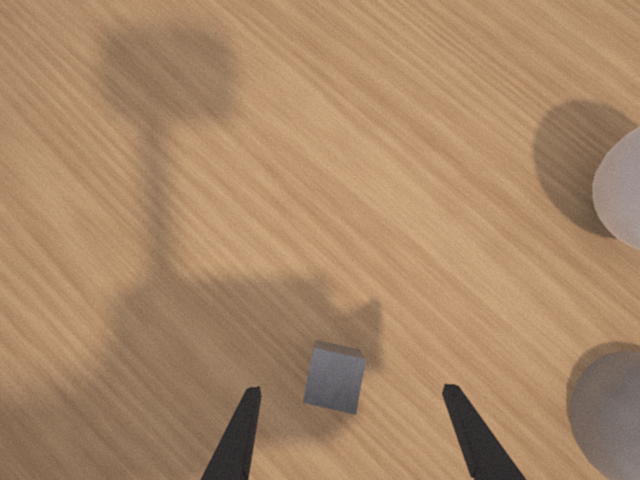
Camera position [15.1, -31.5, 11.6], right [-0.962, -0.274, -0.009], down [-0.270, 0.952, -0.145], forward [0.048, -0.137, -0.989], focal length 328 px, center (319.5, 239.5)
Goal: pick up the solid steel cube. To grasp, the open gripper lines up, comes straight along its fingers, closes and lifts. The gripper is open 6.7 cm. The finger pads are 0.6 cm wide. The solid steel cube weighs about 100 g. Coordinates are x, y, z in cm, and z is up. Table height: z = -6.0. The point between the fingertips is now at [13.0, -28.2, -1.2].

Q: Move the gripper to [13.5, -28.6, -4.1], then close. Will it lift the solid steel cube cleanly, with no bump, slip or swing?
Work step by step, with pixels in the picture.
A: Open fingertips: [264, 360] and [411, 358]
Their height above the table: 1.9 cm
Way in: clear.
The fingers overlap it by 0.8 cm from their tips.
Width at the pads: 2.5 cm
Once gripped, the pads press on it about 10° from head-on.
Weight: about 100 g
Center of mass: [333, 373]
The pads can hold that.
Answer: Yes

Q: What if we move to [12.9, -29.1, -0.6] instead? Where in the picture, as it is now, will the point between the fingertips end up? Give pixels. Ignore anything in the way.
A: [363, 371]

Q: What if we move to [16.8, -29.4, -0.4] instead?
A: [258, 333]

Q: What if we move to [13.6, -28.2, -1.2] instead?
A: [337, 385]

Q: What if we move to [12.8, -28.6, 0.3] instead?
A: [366, 394]

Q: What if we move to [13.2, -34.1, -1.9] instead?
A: [382, 238]

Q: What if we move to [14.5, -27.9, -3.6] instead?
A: [312, 369]
